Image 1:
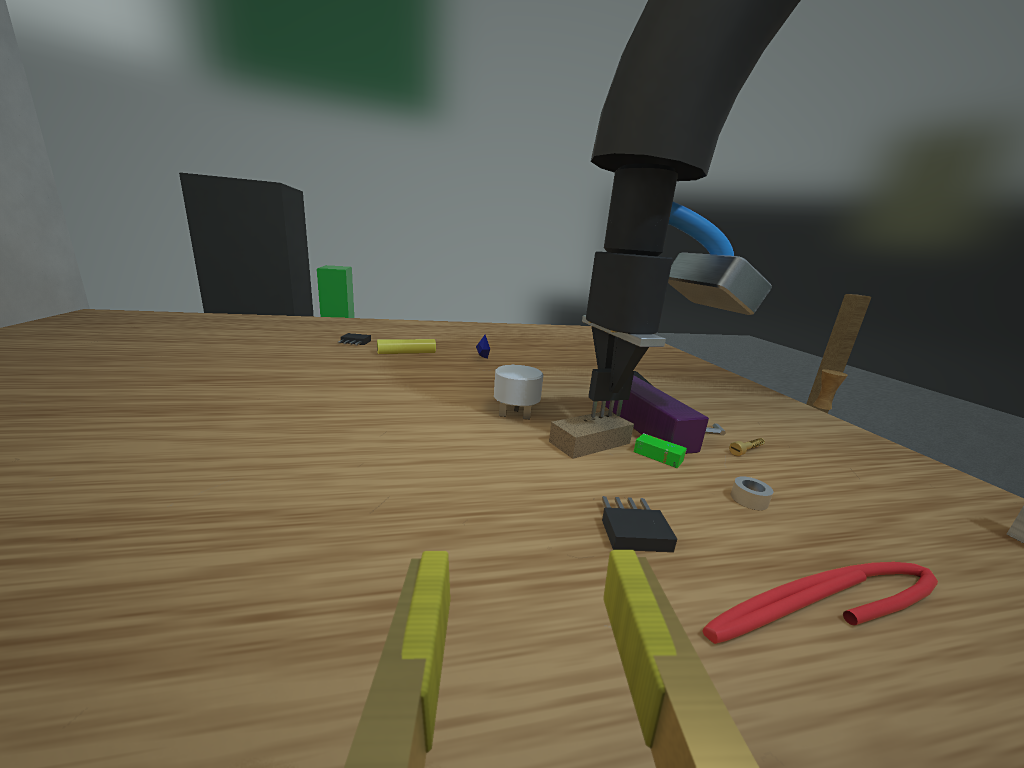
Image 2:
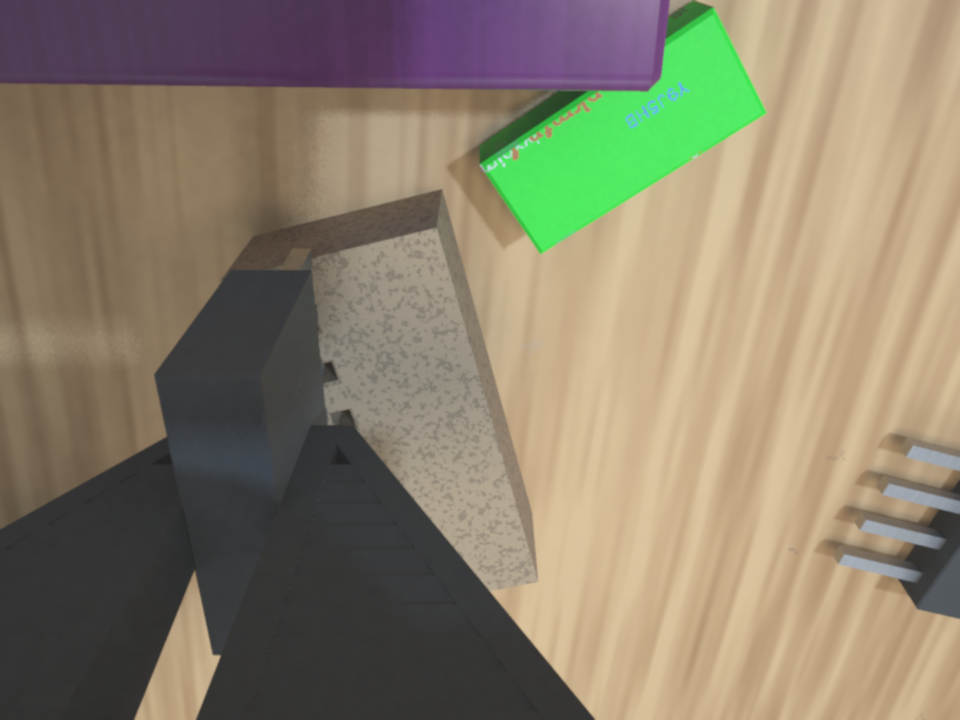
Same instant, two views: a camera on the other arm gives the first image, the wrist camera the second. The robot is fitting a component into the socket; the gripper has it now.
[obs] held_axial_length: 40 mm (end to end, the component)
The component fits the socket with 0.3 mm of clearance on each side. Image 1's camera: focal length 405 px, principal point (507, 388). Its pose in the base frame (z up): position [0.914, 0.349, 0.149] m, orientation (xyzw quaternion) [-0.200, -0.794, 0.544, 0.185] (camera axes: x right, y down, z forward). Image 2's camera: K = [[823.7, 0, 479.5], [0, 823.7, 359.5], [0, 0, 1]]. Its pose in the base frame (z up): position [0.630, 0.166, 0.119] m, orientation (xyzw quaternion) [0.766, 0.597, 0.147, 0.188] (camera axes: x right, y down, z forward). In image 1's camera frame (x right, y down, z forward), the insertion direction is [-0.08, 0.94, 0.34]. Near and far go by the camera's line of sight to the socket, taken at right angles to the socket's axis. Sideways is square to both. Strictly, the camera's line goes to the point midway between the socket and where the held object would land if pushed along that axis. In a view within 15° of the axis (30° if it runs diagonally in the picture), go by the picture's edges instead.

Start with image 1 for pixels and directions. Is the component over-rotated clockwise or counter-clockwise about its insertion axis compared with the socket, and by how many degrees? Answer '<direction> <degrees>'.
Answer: clockwise 14
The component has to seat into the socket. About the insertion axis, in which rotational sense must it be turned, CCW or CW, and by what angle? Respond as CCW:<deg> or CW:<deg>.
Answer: CCW:14
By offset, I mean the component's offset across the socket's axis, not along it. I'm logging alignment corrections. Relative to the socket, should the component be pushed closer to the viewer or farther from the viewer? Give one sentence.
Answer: It should be pushed closer to the viewer.
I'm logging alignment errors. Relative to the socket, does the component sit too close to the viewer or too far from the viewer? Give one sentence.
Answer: It sits too far from the viewer.
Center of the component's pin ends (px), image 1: (605, 416)
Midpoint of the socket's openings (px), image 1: (596, 418)
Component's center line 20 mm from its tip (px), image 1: (609, 393)
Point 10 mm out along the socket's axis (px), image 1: (598, 406)
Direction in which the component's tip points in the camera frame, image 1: [-0.08, 0.94, 0.34]
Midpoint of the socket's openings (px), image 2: (333, 398)
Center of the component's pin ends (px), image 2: (311, 339)
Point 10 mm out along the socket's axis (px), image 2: (321, 436)
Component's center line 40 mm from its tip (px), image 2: (234, 527)
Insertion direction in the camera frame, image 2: [0.00, -0.46, 0.89]
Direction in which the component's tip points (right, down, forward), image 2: [0.00, -0.46, 0.89]
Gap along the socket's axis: 0.2 mm
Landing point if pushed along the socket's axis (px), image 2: (311, 339)
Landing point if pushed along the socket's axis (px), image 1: (605, 416)
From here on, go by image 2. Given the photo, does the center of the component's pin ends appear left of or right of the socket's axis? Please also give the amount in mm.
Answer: Left, 5.5 mm
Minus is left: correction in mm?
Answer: 5.5 mm
